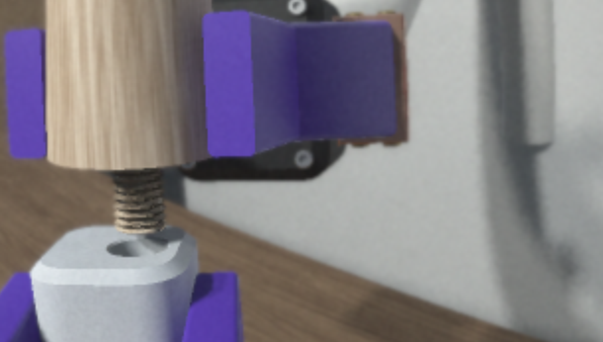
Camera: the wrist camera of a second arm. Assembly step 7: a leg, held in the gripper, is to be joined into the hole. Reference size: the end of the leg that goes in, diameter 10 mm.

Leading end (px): (141,227)
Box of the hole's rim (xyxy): [108, 237, 168, 256]
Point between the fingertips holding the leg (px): (119,89)
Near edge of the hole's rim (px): (139,255)
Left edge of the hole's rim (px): (108,248)
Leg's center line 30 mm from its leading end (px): (131,66)
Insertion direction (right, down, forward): [0.06, 0.99, 0.11]
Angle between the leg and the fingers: 94 deg
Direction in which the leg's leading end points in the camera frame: [0.04, 0.99, 0.10]
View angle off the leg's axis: 74 deg
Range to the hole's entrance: 12.8 cm
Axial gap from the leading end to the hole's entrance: 3 mm
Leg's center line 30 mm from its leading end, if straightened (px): (128,66)
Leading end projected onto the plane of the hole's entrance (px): (142,242)
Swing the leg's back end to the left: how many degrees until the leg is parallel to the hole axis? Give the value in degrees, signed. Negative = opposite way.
1
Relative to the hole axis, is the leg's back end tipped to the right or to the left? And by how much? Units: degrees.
Right, 1 deg
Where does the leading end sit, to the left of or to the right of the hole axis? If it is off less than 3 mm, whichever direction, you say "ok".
ok
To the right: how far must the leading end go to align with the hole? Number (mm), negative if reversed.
-1
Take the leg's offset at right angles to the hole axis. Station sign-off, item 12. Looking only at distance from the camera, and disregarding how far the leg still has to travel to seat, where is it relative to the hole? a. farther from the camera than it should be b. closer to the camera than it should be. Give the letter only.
a
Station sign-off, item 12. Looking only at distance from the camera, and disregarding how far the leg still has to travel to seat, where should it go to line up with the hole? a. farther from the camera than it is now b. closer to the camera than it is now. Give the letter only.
b
